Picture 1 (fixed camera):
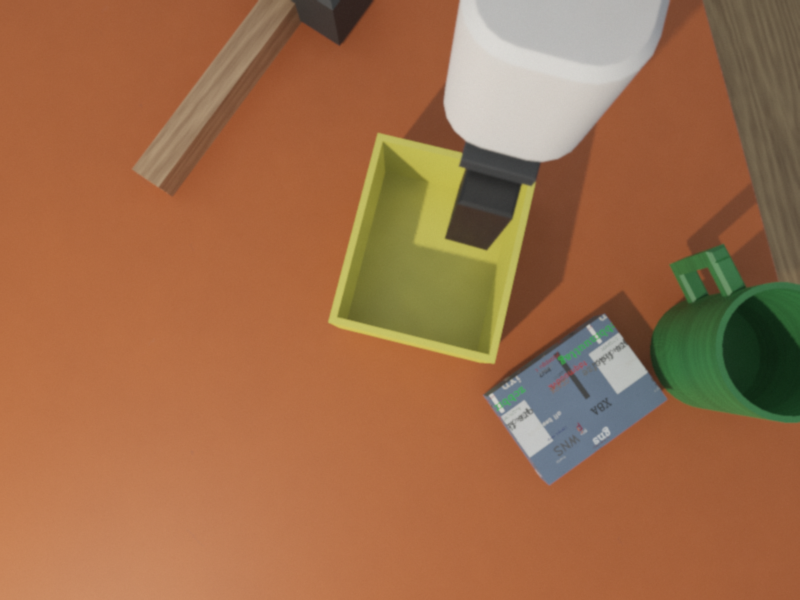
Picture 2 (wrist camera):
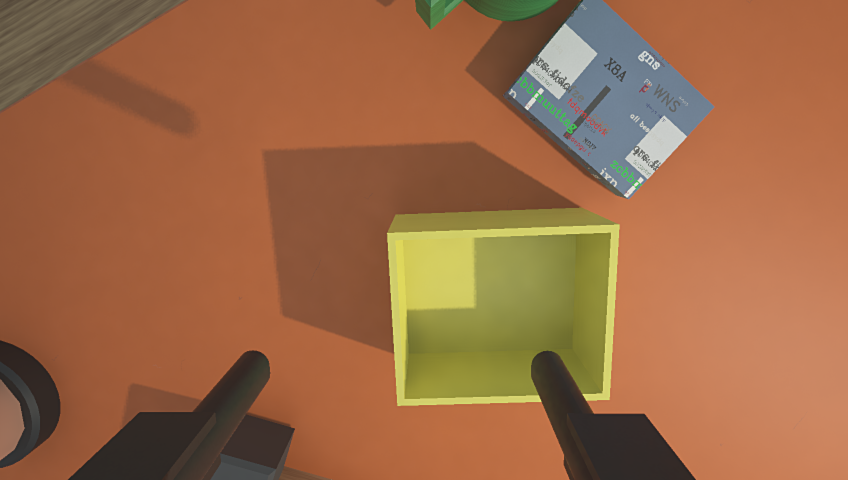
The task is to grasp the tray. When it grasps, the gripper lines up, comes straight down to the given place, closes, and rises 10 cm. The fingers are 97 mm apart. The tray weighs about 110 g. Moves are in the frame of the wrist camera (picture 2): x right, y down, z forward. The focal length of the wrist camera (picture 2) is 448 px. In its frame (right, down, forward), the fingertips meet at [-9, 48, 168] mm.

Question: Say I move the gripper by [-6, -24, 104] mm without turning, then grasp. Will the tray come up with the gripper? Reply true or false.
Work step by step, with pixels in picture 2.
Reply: Open fingertips: [320, 279] and [480, 279]
Their height above the table: 21 mm
Way in: clear.
The fingers overlap it by 36 mm from their tips.
Width at the pads: 3 mm
Once gripped, the pads press on it head-on.
Weight: about 110 g
Center of mass: [493, 297], 58 mm horizontally from the middle of where it's gripped
The pads can hold that.
Answer: true

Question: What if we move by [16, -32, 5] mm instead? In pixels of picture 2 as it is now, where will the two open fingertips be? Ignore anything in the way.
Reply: [317, 279] and [569, 279]
